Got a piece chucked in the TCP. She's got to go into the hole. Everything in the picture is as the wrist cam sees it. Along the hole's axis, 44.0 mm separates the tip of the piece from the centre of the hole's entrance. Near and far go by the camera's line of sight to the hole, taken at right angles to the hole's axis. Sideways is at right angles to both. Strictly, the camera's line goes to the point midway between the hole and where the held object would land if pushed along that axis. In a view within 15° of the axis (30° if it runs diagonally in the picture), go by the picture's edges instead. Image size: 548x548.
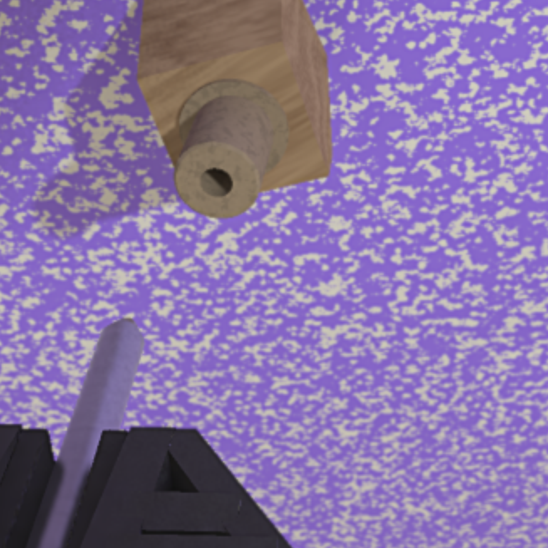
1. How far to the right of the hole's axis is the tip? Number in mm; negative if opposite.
-3.7

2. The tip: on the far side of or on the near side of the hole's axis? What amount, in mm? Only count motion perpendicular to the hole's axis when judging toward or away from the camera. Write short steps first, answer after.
Tip at [127, 324], hole at [216, 182]
Gap along the axis ≈ 44.0 mm
Pushed straight in, it lands at [209, 114]
Its miss has a component of 61.3 px to the near side
Scale that way ≈ 6.98 px/mm
Offset = 61.3 / 6.98 = 8.8 mm
Answer: 8.8 mm to the near side

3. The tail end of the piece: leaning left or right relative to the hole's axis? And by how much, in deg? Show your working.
Tip at [127, 324]
20 mm back along its center line: [75, 485]
If it were straight, that would be at [66, 480]
The difference has a component of 10.9 px right
At about 13.45 px/mm, that's 10.9 / 13.45 = 0.8 mm
Its tail end leans asin(0.8 / 20) = 2° that way, so its tip points left
Answer: 2° right
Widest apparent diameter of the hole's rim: 33 px
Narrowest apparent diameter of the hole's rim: 28 px
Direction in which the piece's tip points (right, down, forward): [0.03, -0.55, 0.83]
